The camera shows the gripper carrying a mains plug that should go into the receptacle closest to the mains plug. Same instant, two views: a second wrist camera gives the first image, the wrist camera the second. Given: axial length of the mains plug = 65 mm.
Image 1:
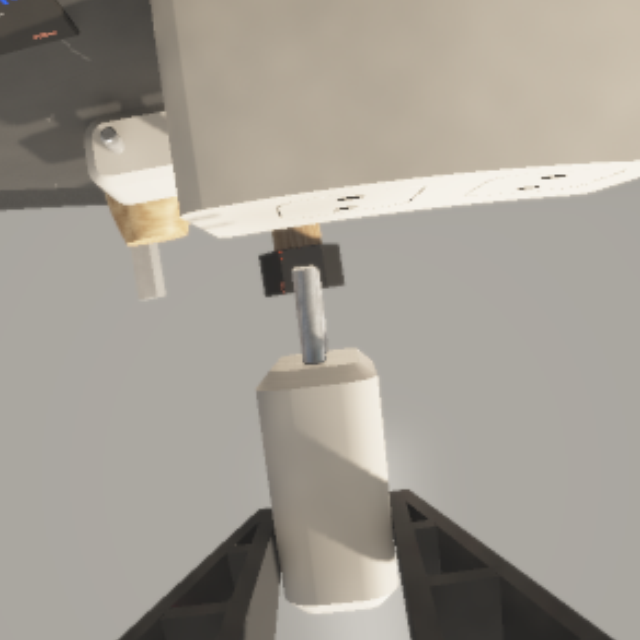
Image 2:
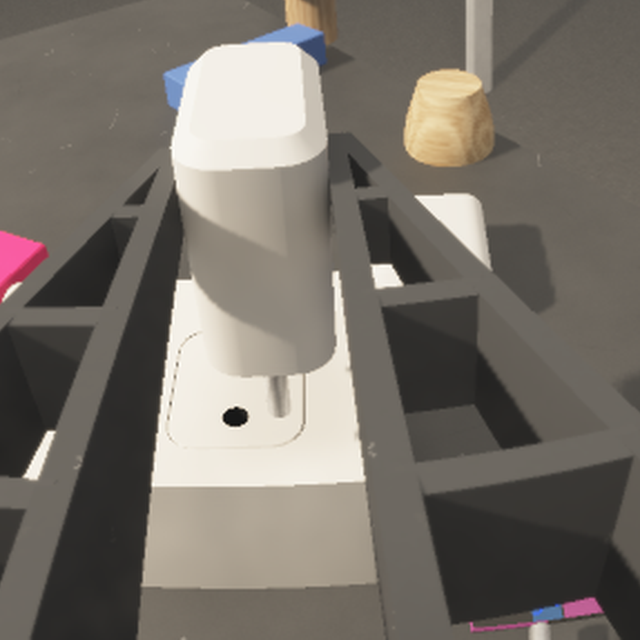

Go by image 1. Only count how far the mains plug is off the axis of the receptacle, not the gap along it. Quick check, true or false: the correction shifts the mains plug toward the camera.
False
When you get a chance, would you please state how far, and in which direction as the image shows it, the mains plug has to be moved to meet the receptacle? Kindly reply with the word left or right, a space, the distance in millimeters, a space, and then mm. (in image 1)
right 10.3 mm
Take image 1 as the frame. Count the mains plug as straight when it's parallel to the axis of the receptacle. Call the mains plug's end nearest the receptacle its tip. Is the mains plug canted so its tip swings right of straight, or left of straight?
Right
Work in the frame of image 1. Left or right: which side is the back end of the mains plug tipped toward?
Left
